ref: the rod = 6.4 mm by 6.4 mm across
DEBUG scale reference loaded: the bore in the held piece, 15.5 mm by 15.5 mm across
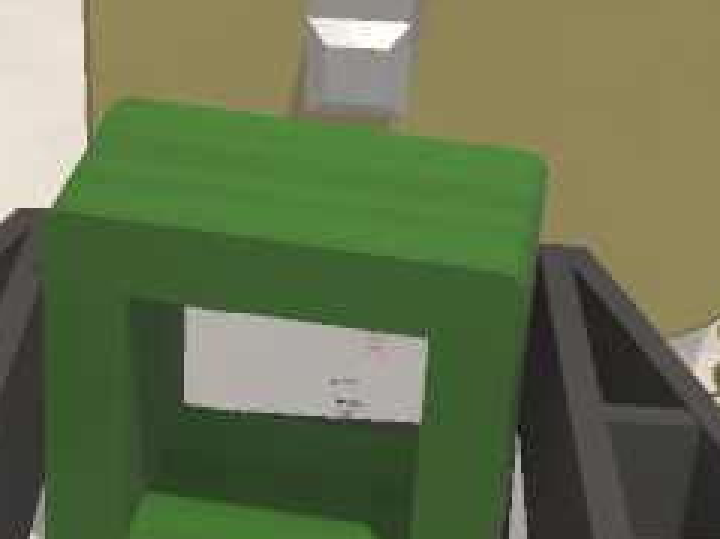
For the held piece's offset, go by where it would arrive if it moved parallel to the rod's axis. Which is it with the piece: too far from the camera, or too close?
Too far from the camera, 8.2 mm.
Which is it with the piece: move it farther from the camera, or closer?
Move it closer to the camera, 8.2 mm.
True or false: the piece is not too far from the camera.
False
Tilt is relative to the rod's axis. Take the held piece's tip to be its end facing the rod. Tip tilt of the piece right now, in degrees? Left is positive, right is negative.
-4°
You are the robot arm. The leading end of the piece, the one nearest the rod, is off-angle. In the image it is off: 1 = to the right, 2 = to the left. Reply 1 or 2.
1
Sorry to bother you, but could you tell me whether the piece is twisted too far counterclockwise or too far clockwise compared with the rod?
Clockwise
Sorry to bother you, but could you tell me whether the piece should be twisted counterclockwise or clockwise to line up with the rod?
Counterclockwise
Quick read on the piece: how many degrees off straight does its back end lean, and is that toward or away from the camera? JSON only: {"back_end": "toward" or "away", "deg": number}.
{"back_end": "away", "deg": 3}
